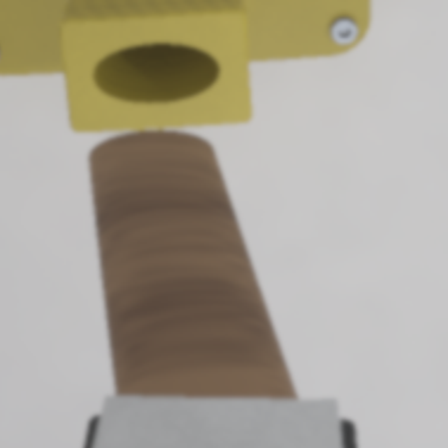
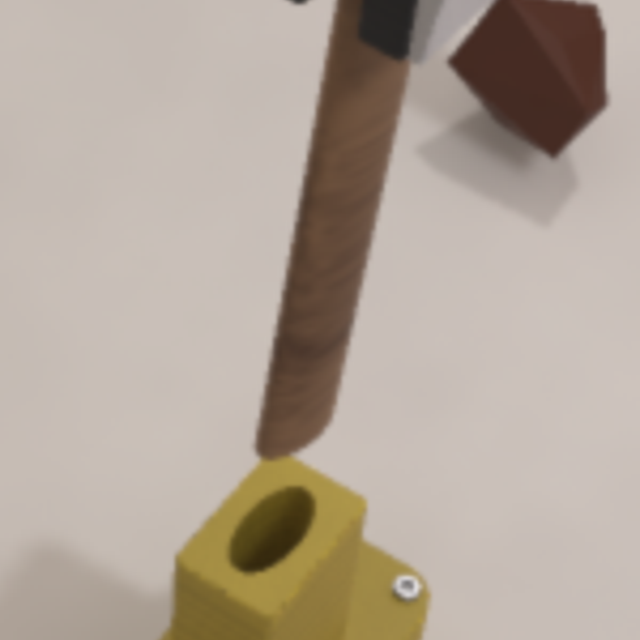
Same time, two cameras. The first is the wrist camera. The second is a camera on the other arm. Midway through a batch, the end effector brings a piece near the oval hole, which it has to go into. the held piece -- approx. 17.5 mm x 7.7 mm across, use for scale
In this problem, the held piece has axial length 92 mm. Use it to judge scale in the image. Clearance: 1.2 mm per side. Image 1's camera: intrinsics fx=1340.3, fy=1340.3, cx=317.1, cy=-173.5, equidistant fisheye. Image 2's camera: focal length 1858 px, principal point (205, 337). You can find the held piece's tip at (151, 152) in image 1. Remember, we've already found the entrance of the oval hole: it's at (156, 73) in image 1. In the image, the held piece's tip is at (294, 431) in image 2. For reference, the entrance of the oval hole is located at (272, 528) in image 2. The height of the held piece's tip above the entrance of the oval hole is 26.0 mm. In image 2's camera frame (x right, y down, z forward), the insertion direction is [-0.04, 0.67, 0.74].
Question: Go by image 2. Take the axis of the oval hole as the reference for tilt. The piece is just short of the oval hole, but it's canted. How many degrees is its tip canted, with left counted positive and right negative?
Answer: +3°

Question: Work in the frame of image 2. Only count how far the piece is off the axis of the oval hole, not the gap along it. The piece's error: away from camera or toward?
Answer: Toward the camera.

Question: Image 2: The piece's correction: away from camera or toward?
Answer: Away from the camera.

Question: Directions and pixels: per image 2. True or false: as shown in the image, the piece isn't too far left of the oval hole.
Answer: True

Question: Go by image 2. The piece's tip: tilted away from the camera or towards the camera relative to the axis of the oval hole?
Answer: Towards

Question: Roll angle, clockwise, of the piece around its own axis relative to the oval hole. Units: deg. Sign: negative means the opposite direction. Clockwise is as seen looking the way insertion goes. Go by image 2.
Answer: 4

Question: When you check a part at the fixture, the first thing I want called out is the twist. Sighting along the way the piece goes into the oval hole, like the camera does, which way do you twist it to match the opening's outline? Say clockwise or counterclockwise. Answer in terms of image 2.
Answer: counterclockwise

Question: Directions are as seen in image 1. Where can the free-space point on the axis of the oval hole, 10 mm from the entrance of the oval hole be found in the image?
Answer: (154, 97)

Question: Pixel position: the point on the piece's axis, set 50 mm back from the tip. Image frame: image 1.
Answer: (193, 342)

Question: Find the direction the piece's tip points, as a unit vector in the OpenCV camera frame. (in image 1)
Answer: [-0.20, -0.17, 0.96]

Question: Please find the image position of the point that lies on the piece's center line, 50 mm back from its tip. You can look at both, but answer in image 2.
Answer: (348, 164)

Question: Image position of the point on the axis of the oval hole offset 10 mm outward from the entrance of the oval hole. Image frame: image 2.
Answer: (277, 491)

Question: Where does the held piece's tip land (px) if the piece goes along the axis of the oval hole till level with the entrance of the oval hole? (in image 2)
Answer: (281, 534)

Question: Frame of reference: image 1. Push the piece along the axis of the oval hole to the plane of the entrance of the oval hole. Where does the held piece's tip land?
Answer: (157, 83)

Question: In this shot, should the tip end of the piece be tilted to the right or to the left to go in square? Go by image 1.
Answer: It should be tilted to the right.

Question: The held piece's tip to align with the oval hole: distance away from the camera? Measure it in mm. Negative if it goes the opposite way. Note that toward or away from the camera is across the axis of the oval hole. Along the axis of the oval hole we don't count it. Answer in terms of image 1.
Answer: -1.7

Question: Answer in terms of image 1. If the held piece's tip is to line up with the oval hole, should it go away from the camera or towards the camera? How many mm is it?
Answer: Towards, 1.7 mm
